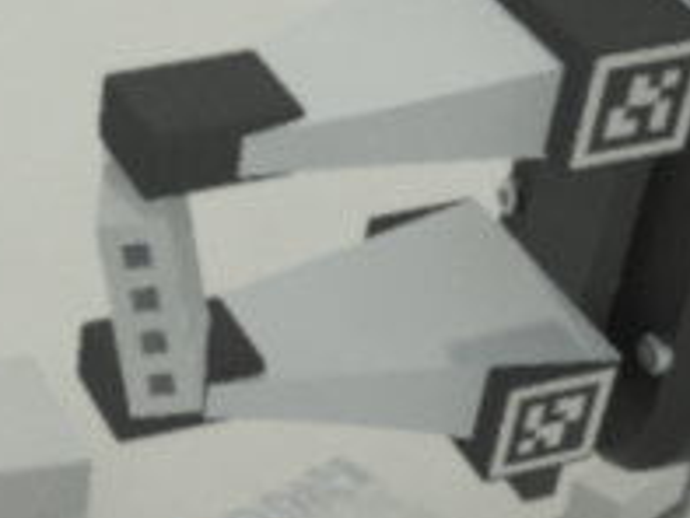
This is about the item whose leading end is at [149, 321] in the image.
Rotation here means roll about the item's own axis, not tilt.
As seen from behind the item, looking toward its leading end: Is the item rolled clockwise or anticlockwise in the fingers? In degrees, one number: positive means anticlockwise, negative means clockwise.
-14
